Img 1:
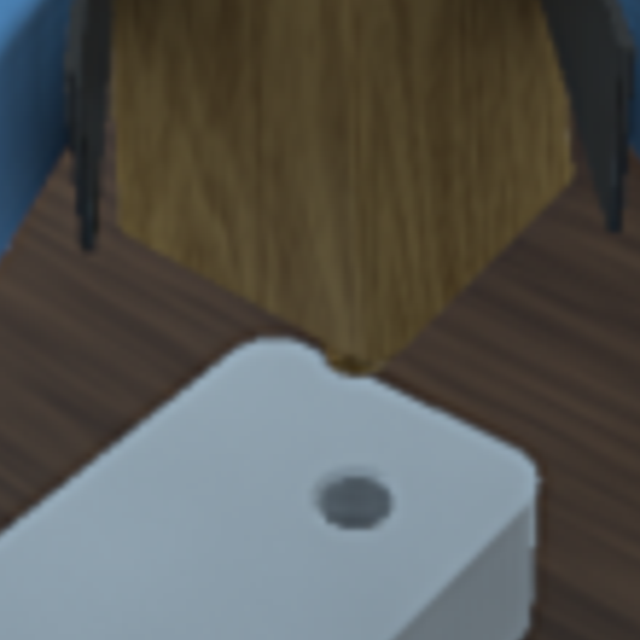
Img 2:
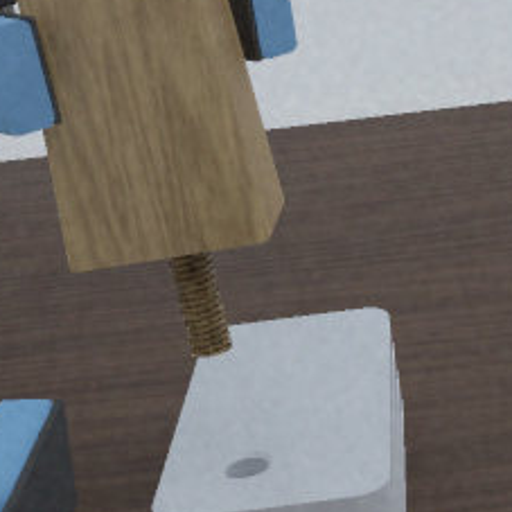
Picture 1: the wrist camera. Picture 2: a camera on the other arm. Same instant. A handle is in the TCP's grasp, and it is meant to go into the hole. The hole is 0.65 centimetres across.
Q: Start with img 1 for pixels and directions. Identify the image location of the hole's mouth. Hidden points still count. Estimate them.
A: (355, 497)
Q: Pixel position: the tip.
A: (358, 352)
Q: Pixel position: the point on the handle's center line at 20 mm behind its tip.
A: (345, 164)
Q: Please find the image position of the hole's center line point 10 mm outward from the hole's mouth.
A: (353, 413)
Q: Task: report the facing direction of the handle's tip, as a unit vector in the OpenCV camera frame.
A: [0.02, 0.84, 0.54]
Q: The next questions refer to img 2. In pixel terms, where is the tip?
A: (212, 350)
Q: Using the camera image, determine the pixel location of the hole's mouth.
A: (246, 464)
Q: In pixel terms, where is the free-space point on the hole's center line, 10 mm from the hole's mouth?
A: (232, 402)
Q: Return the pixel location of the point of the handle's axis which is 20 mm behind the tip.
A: (177, 208)
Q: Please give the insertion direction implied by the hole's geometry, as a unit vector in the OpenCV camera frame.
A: [0.11, 0.88, 0.47]
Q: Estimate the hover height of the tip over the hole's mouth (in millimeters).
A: 18
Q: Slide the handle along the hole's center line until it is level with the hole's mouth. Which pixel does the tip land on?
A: (238, 463)
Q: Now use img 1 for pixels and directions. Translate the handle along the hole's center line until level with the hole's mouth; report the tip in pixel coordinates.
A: (361, 508)
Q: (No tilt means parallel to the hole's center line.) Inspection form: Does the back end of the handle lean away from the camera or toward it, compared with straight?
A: The back end leans 5° toward the camera.
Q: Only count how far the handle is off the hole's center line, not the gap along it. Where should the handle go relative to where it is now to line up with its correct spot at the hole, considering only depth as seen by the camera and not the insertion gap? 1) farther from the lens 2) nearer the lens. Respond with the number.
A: 1
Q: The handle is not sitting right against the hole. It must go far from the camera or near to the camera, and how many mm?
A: Far from the camera, by 1 mm.
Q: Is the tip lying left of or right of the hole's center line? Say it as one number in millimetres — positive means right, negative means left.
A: 1
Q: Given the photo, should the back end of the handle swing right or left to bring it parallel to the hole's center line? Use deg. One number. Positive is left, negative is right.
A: -2
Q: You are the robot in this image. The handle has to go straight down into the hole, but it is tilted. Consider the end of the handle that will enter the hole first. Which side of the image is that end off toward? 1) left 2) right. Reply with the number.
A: 2
